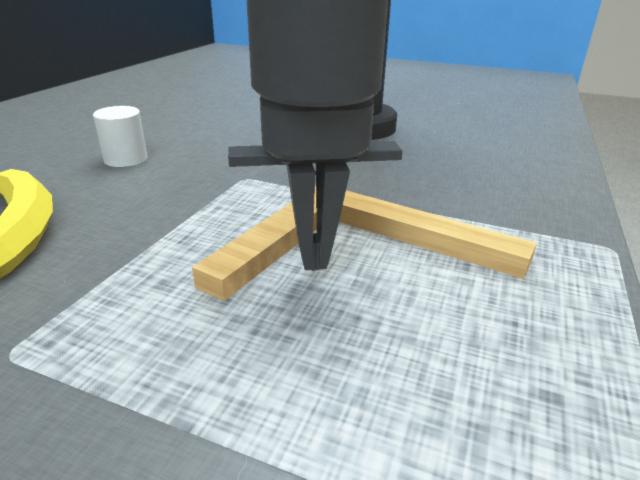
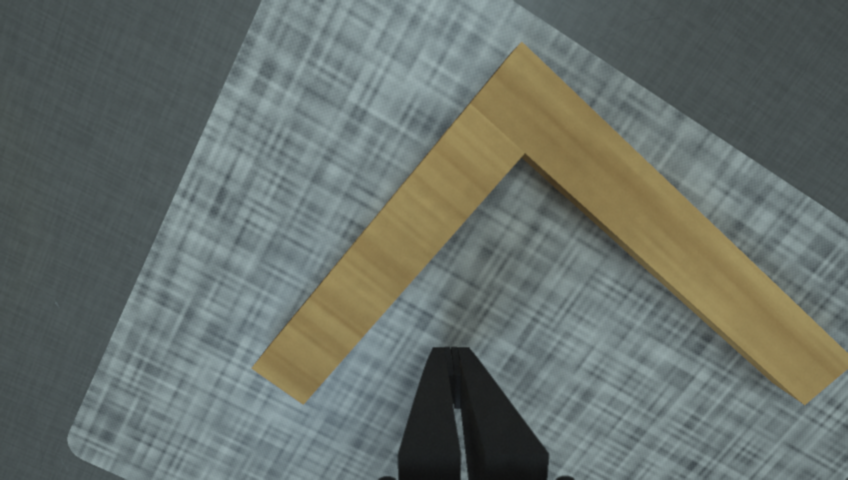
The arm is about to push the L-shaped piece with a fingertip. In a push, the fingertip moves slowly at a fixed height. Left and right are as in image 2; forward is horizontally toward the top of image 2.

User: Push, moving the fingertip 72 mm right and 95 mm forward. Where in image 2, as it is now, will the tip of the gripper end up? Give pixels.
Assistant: [680, 92]

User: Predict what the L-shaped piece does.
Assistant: It slides along with almost no turn.
